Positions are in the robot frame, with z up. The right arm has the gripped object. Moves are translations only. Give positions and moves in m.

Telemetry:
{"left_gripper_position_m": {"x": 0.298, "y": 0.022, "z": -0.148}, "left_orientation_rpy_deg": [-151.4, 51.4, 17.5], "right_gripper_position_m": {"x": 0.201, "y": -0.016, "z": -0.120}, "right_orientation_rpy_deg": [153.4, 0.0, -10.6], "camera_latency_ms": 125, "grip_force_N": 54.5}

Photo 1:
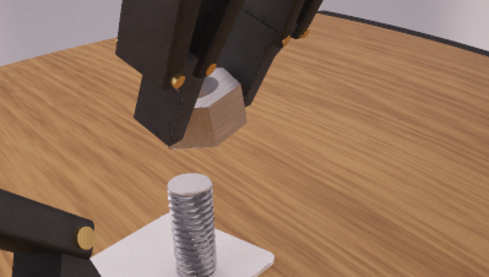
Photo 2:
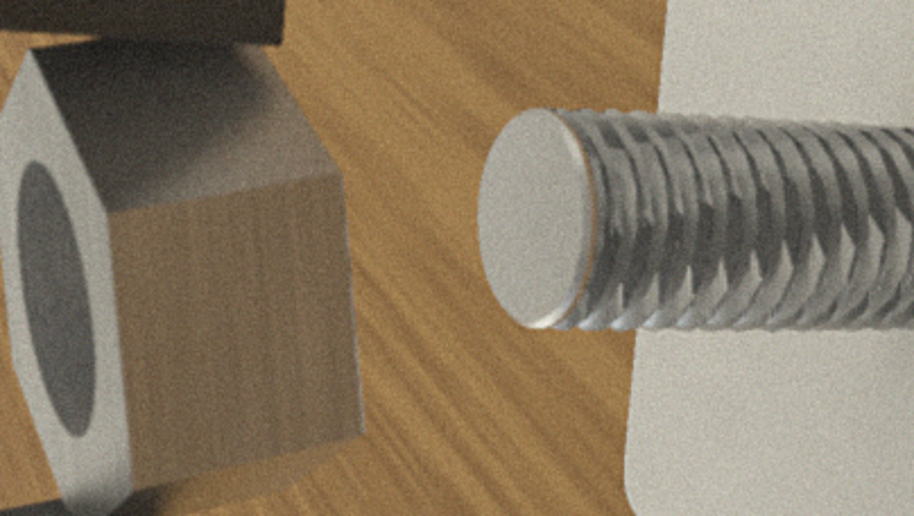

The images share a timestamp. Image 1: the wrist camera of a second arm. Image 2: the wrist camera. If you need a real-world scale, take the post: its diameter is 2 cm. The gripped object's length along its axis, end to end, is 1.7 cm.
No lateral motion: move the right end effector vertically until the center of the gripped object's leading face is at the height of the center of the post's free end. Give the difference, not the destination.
{"x": 0.000, "y": 0.000, "z": -0.029}
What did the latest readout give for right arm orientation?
[153.4, 0.0, -10.6]
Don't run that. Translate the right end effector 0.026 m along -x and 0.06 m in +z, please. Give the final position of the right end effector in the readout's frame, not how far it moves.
{"x": 0.175, "y": -0.016, "z": -0.060}
